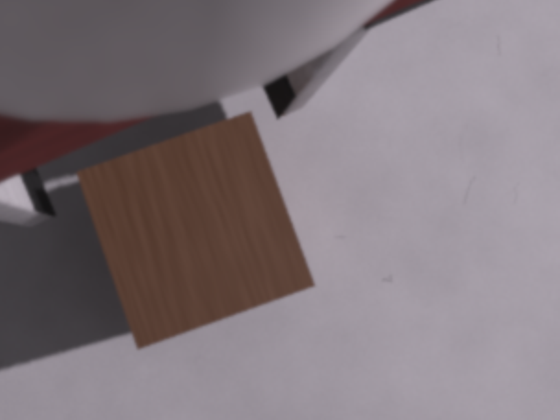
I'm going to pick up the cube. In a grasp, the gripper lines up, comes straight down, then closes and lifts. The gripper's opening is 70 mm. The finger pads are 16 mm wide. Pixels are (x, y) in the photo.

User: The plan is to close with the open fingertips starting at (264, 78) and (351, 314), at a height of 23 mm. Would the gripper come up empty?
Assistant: Yes.
